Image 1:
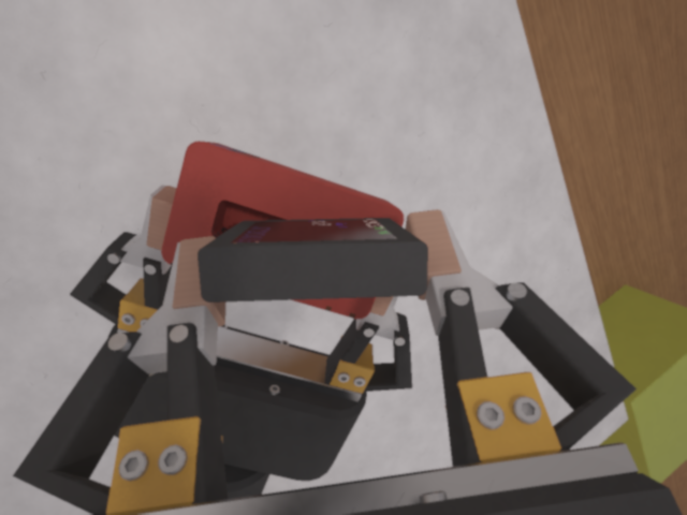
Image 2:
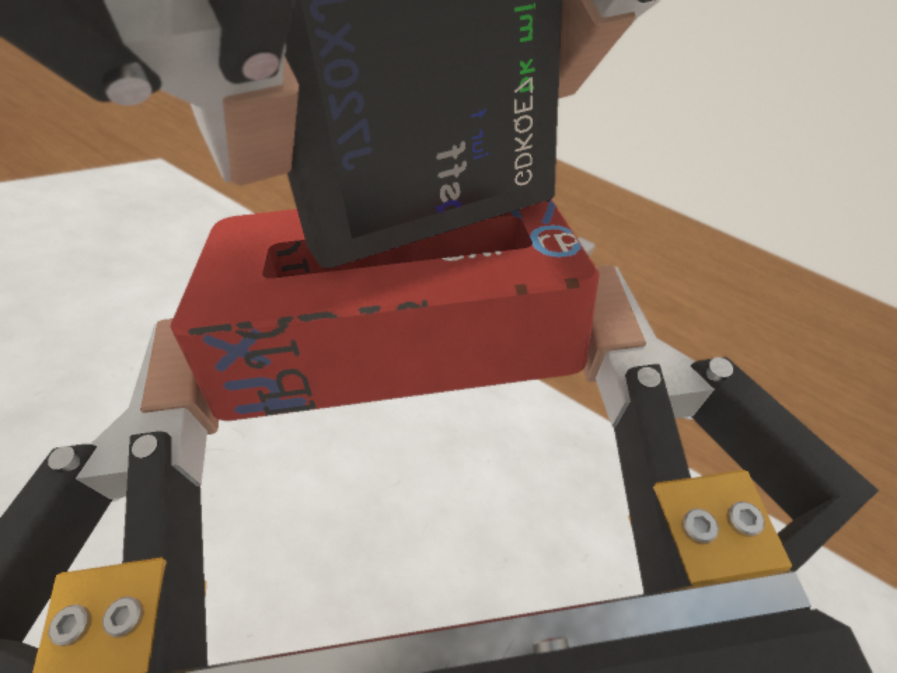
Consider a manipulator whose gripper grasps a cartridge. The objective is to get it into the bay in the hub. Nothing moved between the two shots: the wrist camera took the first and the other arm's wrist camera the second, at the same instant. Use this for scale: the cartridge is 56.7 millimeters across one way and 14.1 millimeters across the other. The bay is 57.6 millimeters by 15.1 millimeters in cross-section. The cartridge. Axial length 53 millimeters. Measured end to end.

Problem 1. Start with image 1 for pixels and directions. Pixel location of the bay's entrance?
(290, 241)
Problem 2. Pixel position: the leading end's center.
(316, 237)
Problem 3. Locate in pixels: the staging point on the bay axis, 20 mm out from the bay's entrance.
(286, 253)
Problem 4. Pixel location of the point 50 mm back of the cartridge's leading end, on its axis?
(315, 269)
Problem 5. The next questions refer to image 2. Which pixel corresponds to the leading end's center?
(435, 219)
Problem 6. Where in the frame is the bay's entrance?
(398, 245)
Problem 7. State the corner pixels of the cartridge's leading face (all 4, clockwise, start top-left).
(304, 243), (524, 178), (558, 197), (323, 271)
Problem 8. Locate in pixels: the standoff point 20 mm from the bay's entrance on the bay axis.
(386, 156)
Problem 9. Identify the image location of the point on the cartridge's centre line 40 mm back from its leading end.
(413, 15)
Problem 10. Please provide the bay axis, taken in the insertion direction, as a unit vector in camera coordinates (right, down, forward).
[0.06, 0.77, 0.63]
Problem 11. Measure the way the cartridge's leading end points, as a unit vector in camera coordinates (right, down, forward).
[0.08, 0.79, 0.61]
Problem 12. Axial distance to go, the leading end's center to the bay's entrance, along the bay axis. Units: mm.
3 mm
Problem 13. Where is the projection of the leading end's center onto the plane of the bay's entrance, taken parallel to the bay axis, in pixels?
(436, 230)
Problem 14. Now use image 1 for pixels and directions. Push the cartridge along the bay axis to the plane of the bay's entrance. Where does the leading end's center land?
(316, 236)
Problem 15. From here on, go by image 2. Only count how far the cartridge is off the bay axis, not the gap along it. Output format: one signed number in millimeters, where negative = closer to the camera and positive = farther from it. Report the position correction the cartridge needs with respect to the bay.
-5
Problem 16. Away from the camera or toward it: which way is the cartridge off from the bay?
away
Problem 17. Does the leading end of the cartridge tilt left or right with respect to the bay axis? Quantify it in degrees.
right, 1°
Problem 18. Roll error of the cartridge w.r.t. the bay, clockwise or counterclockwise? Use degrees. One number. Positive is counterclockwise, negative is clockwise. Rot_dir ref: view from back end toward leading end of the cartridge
20
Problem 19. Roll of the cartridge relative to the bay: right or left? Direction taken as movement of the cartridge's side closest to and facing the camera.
right
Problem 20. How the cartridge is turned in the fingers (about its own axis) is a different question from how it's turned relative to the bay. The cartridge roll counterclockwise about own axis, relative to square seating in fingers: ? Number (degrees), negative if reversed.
-5
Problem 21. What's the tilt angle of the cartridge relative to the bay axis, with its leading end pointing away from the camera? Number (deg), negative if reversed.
-2
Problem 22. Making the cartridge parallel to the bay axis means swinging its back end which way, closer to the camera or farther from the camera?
closer
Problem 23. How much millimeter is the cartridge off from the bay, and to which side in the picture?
9 mm to the right
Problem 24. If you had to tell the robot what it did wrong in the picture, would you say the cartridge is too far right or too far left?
I'd say it's too far right.
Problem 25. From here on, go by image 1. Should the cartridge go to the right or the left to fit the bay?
It should go to the left.
